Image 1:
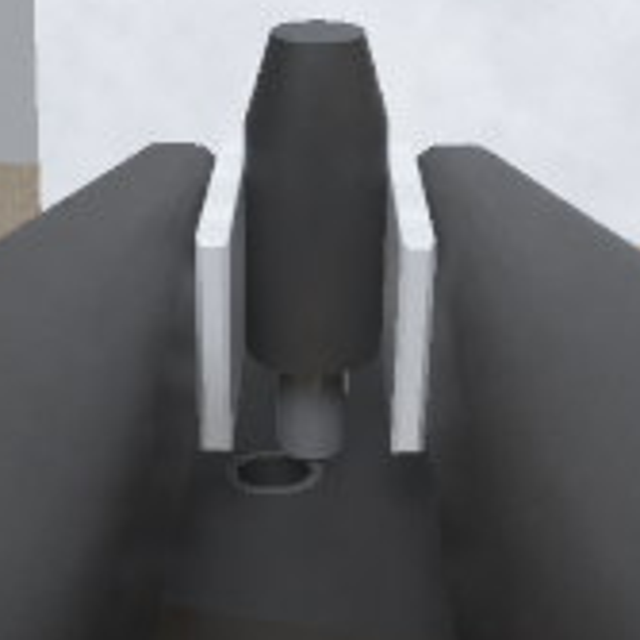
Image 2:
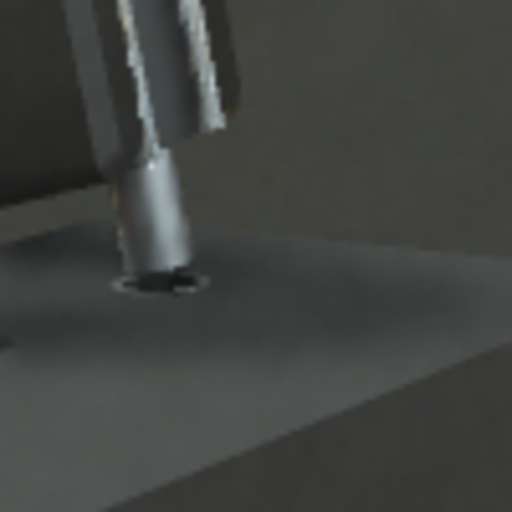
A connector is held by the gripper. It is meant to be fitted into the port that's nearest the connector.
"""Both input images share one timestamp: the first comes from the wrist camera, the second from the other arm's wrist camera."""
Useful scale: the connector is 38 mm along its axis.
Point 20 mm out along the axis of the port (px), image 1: x=269, y=255

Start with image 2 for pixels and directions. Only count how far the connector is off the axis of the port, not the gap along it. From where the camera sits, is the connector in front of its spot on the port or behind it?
in front

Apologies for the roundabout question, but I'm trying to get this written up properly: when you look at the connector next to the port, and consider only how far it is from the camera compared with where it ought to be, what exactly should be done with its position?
Move it farther from the camera
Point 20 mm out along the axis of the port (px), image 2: x=149, y=38
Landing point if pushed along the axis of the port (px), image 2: x=163, y=292
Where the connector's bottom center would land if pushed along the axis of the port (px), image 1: x=311, y=464
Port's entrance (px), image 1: x=274, y=472
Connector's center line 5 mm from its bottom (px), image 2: x=150, y=213
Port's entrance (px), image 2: x=160, y=283

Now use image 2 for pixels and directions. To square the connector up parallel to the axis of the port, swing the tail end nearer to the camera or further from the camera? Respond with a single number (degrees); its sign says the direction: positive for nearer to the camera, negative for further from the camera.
2
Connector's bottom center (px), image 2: x=162, y=274
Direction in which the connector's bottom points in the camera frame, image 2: [0.17, 0.96, 0.22]
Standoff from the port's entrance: 1.5 mm
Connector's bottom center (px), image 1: x=311, y=449

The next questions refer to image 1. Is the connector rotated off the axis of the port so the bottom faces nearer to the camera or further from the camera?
Further

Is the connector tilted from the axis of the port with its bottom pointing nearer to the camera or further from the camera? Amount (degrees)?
Further, 9°
